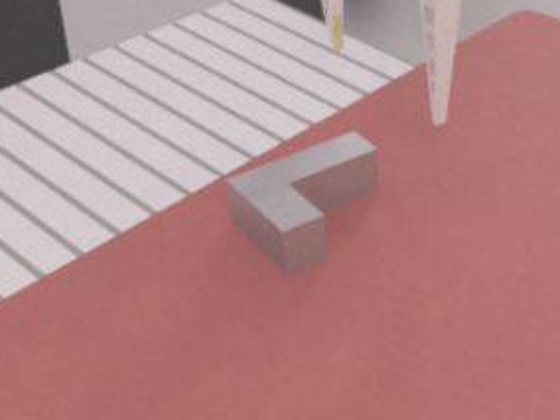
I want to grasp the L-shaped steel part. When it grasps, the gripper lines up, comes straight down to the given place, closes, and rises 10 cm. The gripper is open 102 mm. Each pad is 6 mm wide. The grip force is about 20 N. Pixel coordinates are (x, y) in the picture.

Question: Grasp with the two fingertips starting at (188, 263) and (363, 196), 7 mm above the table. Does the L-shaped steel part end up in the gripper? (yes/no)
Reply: yes
